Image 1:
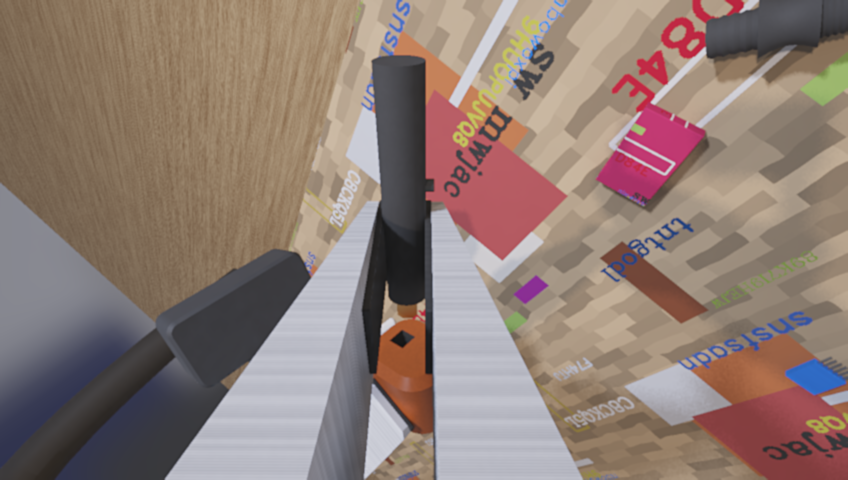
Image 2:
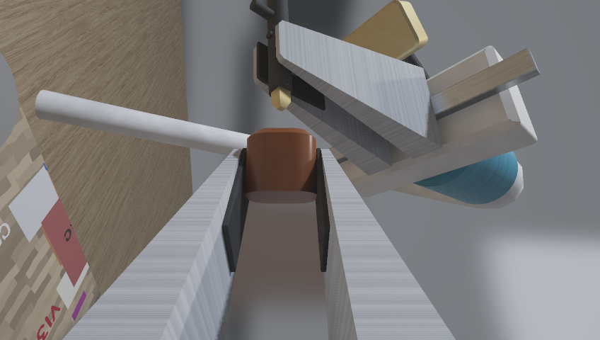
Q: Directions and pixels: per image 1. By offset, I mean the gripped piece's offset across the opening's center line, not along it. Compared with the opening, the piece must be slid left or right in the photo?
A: Left

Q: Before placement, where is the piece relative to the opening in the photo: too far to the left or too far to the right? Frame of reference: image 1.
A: It's too far to the right.

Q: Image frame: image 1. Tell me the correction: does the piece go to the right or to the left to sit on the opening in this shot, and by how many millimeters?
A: To the left, 2.9 millimeters

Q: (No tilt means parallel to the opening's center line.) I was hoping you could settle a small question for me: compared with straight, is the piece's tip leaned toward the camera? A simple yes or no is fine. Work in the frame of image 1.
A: No

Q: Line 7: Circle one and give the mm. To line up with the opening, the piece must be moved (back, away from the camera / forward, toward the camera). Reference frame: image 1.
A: Back, away from the camera, 4.2 mm

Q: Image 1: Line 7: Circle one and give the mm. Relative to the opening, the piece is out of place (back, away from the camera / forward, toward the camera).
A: Forward, toward the camera, 4.2 mm

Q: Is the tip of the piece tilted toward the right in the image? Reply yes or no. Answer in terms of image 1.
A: no

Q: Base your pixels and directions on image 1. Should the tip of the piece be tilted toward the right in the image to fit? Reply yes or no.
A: yes

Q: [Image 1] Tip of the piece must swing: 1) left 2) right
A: 2
